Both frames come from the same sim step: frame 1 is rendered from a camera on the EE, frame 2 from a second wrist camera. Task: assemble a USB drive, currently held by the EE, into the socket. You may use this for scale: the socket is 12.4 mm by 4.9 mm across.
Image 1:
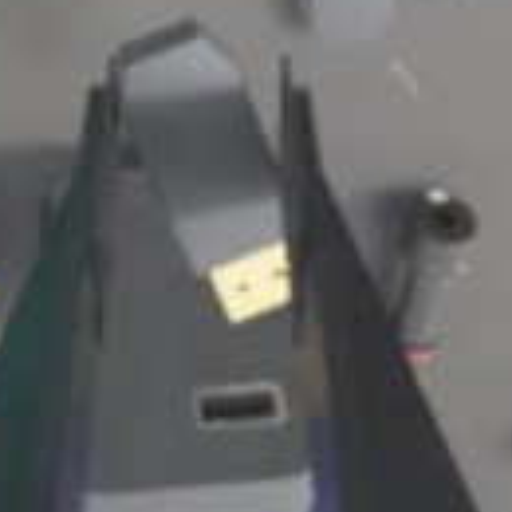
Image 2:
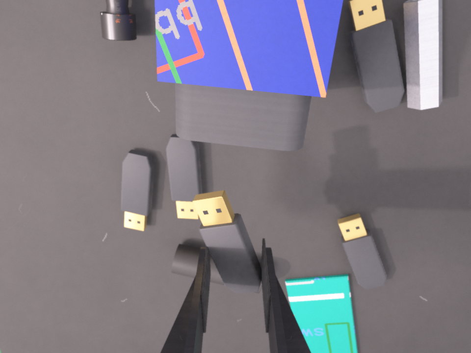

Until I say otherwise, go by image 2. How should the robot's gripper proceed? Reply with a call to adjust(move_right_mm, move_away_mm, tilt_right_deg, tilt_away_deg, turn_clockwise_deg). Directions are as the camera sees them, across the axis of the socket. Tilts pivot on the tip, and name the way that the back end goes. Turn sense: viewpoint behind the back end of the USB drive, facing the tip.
adjust(2.1, -0.7, -22, 0, 5)

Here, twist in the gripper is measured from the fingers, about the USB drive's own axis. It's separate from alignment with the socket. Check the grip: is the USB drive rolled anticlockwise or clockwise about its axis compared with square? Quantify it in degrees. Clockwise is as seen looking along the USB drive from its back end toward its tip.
Anticlockwise, 12°
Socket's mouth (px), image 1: (238, 406)
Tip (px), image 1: (267, 294)
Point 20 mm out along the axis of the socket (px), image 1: (249, 324)
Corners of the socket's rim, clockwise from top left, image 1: (197, 394), (274, 388), (279, 417), (201, 423)
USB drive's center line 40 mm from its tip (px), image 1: (180, 94)
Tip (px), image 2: (208, 195)
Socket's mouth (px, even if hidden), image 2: (217, 129)
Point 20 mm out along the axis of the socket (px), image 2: (214, 182)
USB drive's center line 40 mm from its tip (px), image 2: (241, 273)
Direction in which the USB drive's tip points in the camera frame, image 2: [-0.31, -0.84, -0.45]
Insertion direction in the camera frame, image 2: [0.07, -0.89, -0.46]
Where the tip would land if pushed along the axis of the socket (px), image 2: (210, 128)
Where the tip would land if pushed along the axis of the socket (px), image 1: (251, 403)
